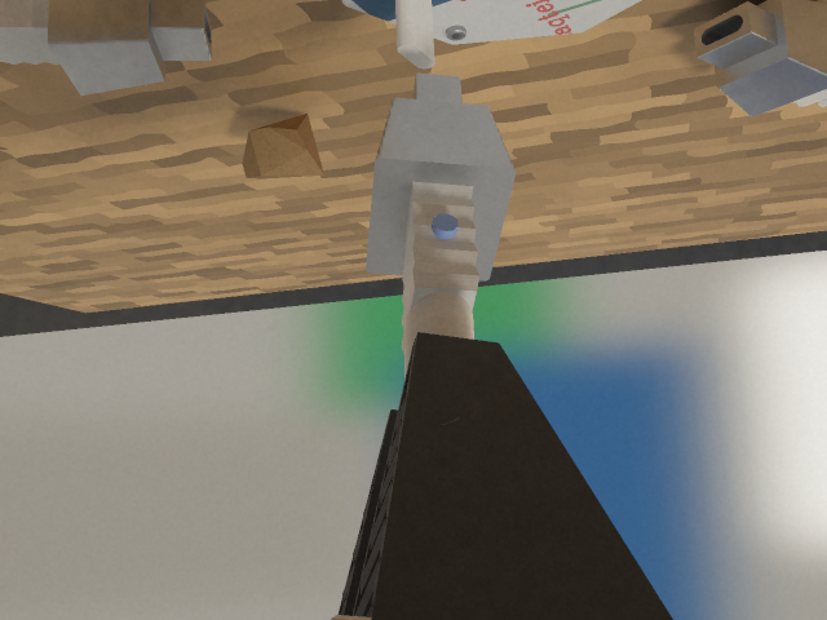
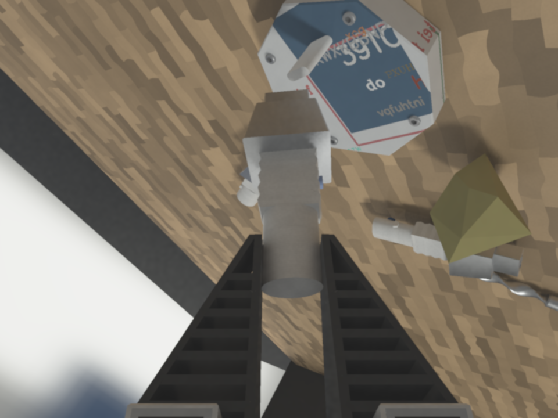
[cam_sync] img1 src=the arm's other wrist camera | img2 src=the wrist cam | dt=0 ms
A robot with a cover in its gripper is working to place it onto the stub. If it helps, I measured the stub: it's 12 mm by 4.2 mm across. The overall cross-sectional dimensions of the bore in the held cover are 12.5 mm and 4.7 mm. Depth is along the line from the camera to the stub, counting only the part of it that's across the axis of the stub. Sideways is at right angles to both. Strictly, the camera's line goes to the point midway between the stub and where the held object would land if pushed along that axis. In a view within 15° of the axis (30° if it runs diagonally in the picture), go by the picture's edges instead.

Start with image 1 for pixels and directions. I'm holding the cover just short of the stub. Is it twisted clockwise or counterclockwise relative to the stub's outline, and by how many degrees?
Clockwise, 35 degrees.

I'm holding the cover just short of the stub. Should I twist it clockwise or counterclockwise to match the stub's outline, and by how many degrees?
Counterclockwise, 35 degrees.

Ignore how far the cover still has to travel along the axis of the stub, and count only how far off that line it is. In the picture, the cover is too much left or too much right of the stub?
Too much right

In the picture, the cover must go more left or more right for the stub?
More left

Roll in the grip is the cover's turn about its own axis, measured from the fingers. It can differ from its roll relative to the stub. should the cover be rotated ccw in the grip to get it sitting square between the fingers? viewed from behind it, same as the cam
no

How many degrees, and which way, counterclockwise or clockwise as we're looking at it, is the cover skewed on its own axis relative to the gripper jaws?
6 degrees counterclockwise

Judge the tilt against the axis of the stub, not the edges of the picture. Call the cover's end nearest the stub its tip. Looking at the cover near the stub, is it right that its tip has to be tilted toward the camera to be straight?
Yes

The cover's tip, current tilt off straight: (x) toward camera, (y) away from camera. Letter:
y

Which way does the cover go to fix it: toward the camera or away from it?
Away from the camera, 1.1 mm.
